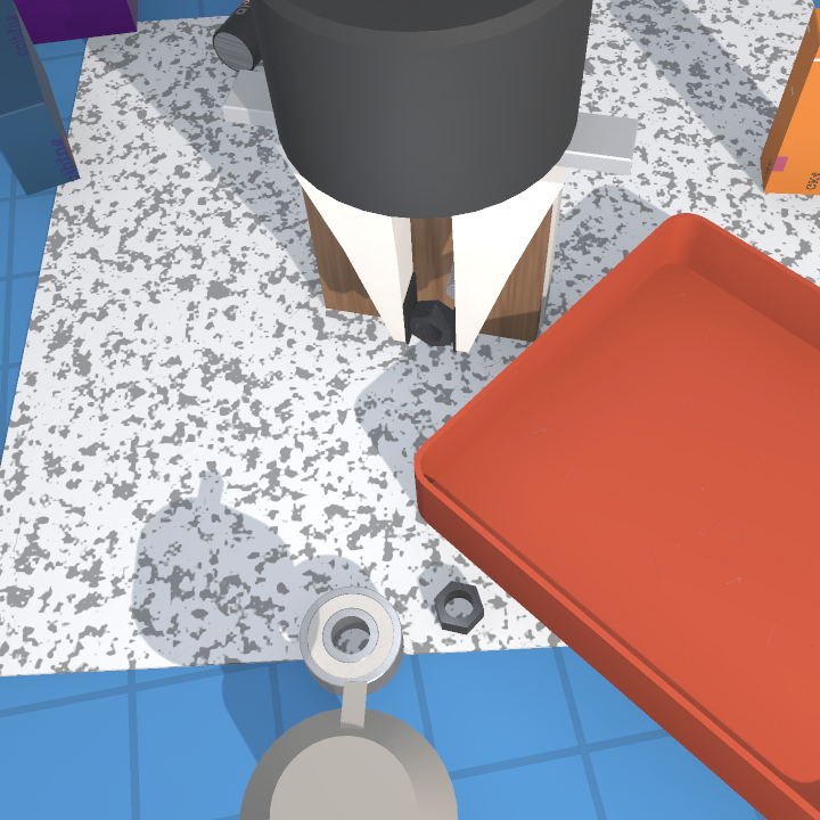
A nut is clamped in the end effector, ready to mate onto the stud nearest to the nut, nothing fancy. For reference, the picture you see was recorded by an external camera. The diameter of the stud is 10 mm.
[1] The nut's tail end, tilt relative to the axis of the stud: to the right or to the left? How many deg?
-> Left, 9°
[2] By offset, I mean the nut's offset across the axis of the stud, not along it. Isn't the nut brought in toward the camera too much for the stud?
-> Yes
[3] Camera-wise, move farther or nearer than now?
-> Farther
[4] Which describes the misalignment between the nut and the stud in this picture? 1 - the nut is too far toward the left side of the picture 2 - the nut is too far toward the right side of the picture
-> 1
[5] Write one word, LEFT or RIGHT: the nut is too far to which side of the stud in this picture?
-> LEFT
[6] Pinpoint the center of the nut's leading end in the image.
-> (438, 314)
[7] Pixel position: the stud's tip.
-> (458, 293)
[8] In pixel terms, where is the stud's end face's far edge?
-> (456, 300)
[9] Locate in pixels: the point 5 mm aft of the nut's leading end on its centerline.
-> (433, 324)
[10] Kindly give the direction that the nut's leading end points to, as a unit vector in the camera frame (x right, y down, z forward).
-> [0.39, -0.80, 0.45]
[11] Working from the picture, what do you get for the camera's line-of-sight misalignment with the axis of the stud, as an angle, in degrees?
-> 53°
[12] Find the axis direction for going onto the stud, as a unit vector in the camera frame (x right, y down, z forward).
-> [0.23, -0.84, 0.49]
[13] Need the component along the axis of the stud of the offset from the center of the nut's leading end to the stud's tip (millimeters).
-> 14.4 mm
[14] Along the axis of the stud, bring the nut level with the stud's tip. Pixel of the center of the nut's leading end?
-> (446, 283)
